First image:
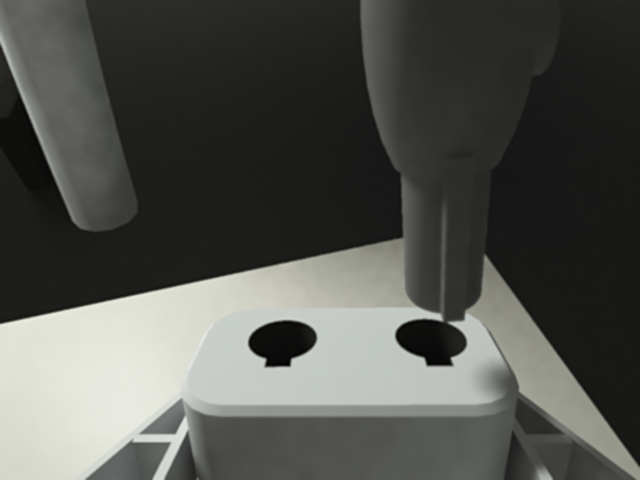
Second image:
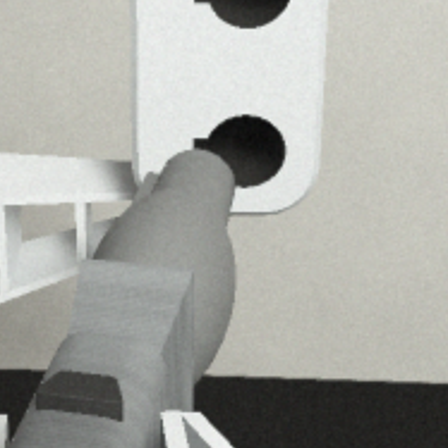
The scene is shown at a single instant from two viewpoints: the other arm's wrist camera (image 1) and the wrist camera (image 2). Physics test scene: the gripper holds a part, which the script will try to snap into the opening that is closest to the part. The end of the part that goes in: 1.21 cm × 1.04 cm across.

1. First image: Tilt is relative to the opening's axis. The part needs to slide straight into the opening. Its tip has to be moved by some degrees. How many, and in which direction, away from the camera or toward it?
10 degrees, toward the camera.
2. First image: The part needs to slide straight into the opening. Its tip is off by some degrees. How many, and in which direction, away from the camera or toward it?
10 degrees, away from the camera.
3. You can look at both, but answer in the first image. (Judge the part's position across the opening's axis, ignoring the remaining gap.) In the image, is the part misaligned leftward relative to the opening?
No
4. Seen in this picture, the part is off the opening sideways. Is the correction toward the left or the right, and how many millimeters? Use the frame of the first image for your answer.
Toward the left, 1.2 mm
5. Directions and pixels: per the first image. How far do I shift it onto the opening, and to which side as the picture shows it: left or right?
1.2 mm to the left
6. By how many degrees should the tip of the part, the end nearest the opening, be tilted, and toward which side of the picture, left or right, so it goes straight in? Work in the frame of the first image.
3° to the left
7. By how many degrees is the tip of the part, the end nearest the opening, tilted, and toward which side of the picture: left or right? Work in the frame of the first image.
3° to the right
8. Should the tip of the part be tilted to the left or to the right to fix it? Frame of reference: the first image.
The tip should be tilted to the left.
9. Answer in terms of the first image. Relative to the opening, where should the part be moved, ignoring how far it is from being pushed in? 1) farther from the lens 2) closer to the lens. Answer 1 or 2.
1
